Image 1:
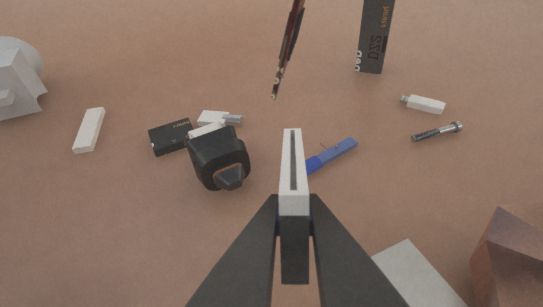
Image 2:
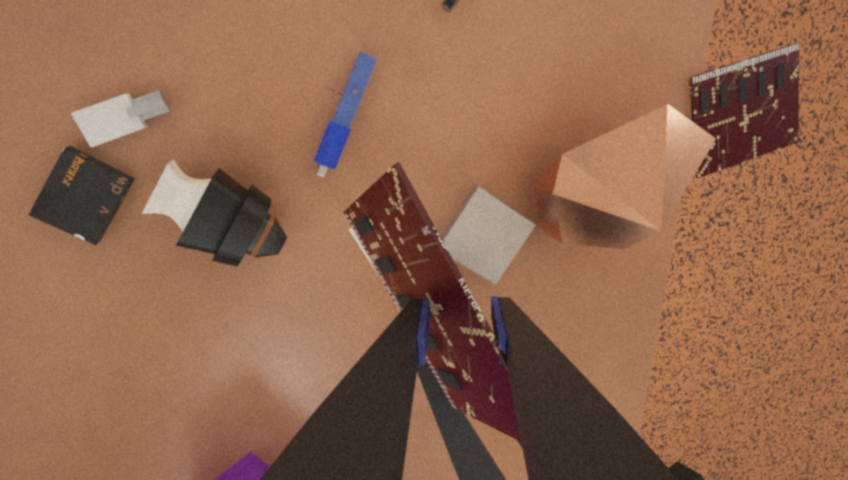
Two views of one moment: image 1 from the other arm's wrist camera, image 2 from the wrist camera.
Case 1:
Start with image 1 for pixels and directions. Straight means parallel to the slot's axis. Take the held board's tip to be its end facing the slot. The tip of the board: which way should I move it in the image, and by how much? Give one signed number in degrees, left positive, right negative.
-15°

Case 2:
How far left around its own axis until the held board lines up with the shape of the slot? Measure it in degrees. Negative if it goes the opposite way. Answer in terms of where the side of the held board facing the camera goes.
-3

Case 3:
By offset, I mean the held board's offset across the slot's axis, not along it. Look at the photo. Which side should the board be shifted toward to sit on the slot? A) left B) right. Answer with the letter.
B

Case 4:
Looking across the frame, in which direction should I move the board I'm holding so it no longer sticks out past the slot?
To the right.

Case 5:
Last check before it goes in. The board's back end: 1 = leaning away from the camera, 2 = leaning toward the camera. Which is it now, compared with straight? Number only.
2

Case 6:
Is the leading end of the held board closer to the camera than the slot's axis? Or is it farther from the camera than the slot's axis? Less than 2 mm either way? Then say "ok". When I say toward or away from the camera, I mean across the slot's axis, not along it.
farther

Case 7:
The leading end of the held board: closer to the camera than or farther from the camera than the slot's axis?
farther

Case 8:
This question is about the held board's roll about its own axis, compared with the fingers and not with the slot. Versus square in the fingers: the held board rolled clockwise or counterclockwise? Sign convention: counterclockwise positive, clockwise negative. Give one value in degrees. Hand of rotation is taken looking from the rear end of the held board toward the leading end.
30

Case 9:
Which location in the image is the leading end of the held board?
[283, 72]

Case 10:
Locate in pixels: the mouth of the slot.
[292, 152]

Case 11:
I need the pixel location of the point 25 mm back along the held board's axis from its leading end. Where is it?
[299, 8]

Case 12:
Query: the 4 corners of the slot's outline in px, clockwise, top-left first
[290, 130], [294, 130], [297, 188], [290, 188]

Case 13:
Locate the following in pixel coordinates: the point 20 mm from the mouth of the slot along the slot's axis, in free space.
[292, 106]

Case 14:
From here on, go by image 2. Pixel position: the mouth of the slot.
[414, 310]

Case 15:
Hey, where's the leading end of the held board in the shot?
[400, 309]

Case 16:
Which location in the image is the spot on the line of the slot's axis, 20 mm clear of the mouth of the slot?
[414, 312]

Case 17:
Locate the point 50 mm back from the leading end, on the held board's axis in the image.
[455, 312]

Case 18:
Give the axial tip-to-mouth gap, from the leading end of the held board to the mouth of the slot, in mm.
33.5 mm

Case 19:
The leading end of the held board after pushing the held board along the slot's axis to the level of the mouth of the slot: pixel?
[402, 306]

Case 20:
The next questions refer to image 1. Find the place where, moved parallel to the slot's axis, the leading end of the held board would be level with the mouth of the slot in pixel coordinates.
[285, 149]
